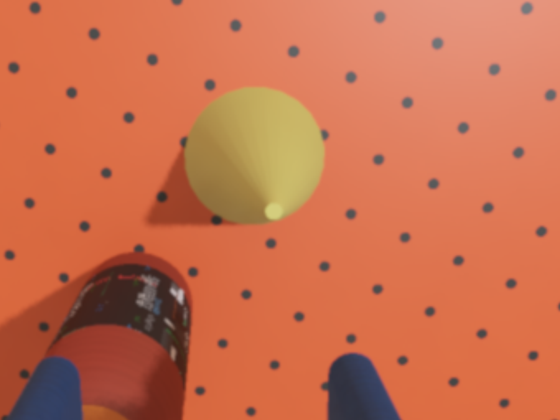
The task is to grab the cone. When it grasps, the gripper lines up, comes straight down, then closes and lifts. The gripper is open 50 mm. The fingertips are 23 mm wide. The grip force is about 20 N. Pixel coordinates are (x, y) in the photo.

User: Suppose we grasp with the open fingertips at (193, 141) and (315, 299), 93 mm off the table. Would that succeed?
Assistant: No
